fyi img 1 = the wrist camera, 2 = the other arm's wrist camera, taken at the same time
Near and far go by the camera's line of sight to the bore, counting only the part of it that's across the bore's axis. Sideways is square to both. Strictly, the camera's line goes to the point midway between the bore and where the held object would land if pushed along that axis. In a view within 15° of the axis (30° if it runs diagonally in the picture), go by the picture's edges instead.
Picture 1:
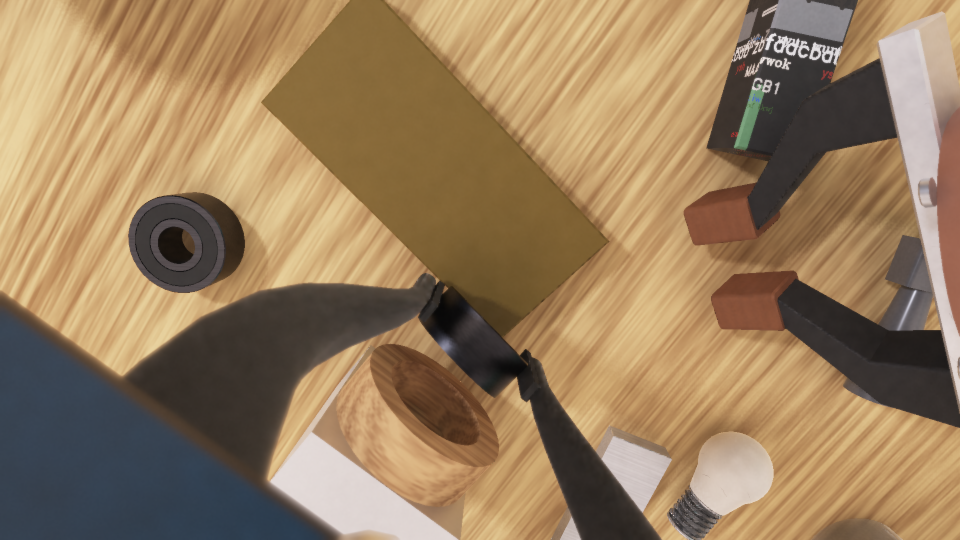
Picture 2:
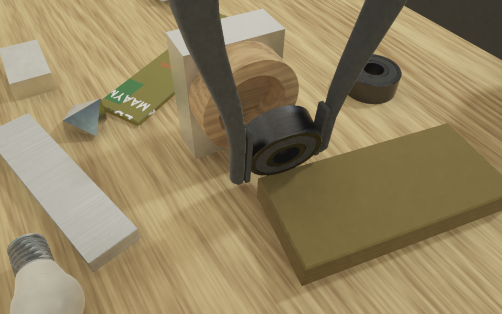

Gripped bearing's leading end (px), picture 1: (457, 356)
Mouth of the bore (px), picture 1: (437, 400)
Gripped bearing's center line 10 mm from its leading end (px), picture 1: (485, 328)
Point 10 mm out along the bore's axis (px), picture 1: (462, 372)
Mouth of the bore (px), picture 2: (253, 107)
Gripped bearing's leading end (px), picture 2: (274, 129)
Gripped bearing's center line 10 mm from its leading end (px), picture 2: (284, 152)
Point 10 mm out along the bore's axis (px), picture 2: (266, 124)
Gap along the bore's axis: 11.2 mm
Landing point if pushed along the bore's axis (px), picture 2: (259, 111)
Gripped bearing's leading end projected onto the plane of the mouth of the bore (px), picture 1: (429, 388)
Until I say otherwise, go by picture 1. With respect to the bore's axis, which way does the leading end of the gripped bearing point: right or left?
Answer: Left
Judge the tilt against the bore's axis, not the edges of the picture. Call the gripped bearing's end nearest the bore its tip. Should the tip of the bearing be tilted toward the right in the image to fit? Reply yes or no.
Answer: yes
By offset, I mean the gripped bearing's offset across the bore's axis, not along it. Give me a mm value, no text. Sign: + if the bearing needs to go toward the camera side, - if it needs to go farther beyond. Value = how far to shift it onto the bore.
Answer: 2.2
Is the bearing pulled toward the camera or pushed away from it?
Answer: pushed
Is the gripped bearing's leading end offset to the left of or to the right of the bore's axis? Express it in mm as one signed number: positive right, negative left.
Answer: -3.4
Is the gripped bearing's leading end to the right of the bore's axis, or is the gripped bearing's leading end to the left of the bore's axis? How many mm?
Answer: 3.4 mm left
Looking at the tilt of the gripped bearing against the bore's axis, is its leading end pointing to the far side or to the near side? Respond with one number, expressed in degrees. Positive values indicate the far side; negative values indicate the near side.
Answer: -15
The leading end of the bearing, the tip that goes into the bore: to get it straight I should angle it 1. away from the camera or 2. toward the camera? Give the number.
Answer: 1
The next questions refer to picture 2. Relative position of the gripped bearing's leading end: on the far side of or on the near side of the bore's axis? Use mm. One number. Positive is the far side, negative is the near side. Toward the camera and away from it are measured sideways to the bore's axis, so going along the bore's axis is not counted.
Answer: 3.9
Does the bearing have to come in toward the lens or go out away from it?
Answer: in
